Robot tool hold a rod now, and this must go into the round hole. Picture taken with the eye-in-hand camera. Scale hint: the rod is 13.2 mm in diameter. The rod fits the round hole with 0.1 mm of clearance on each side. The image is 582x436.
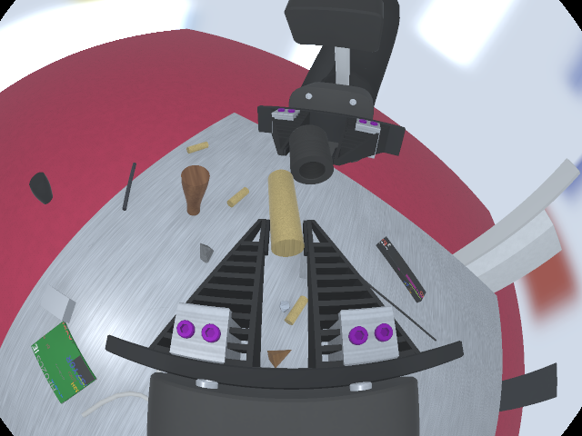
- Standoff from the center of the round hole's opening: 1.5 mm
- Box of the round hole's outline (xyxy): [299, 162, 325, 179]

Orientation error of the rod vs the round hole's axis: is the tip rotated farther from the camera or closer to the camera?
Farther
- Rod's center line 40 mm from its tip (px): [287, 245]
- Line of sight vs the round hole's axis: 49 degrees

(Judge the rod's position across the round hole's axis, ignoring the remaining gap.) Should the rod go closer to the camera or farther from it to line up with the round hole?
Closer
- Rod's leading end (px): [280, 179]
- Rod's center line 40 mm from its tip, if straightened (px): [280, 253]
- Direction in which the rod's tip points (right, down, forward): [-0.09, -0.77, 0.63]
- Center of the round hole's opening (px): [312, 171]
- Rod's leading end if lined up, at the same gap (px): [312, 173]

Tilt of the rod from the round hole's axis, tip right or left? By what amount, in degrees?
Left, 5 degrees

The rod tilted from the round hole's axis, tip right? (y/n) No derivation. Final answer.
No
